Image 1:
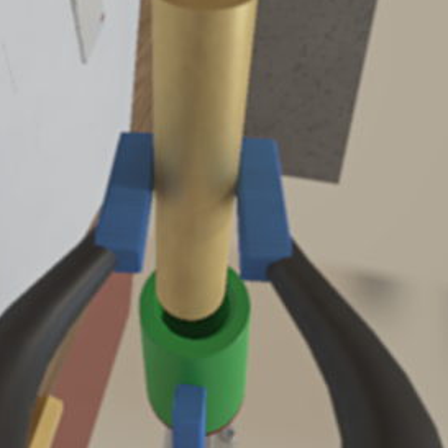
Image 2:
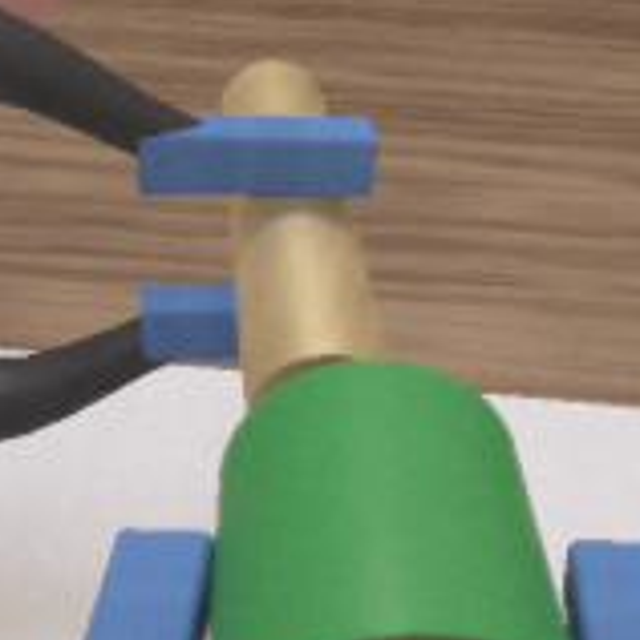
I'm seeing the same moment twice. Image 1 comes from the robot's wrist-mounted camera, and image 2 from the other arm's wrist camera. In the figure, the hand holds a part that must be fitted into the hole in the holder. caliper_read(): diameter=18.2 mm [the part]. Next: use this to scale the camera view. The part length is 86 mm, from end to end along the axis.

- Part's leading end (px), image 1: (190, 285)
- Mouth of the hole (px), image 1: (194, 300)
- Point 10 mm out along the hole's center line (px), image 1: (194, 277)
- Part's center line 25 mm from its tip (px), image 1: (193, 222)
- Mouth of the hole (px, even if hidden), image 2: (369, 481)
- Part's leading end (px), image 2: (324, 417)
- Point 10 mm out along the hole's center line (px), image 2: (363, 425)
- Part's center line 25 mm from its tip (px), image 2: (305, 300)
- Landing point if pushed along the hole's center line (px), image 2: (329, 486)
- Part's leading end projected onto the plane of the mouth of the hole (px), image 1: (190, 314)
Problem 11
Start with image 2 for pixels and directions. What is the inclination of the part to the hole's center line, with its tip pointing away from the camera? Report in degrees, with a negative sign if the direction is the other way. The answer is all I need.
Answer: 3
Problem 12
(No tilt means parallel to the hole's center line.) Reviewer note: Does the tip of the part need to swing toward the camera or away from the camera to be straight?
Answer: The tip needs to swing 3° toward the camera.
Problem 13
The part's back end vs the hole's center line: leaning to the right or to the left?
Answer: Left
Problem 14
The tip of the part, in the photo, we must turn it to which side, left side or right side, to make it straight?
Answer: left
